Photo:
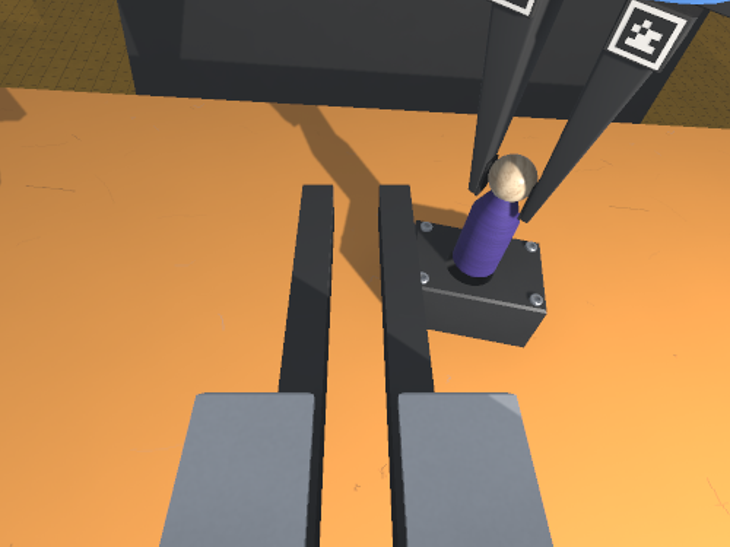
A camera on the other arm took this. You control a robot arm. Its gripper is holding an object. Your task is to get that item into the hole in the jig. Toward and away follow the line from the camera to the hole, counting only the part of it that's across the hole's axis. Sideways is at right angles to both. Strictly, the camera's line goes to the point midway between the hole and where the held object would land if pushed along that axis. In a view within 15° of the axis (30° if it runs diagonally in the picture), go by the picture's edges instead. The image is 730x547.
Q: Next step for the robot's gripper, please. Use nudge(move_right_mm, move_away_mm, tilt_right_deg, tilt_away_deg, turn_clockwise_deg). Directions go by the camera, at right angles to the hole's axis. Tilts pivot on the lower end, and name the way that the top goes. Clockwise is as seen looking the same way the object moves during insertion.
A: nudge(-0.6, -1.1, -1, 1, 0)
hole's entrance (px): (470, 266)
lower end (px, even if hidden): (474, 259)
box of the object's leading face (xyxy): [453, 243, 495, 277]
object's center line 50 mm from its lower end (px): (507, 188)
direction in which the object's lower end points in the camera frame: [-0.12, 0.65, 0.75]
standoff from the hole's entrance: 4.4 mm
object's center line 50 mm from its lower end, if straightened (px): (507, 186)
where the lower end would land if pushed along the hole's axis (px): (471, 265)
